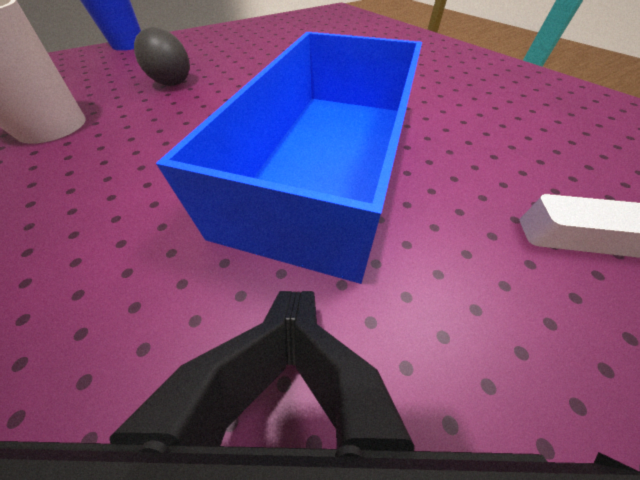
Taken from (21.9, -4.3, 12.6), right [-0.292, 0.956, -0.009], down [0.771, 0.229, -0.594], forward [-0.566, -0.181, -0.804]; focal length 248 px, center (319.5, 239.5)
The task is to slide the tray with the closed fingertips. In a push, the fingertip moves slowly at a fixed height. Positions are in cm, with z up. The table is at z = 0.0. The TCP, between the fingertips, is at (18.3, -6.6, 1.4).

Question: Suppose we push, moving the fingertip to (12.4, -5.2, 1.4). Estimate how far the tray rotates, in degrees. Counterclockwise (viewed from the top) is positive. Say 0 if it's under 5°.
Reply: 10

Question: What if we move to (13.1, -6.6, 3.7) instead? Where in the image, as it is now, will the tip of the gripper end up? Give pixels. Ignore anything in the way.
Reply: (329, 199)

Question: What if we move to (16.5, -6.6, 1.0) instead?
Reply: (309, 280)

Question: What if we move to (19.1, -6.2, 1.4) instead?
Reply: (299, 330)

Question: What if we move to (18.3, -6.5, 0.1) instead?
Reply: (301, 322)

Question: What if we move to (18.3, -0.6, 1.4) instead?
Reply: (432, 352)

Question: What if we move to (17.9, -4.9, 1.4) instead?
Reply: (335, 313)
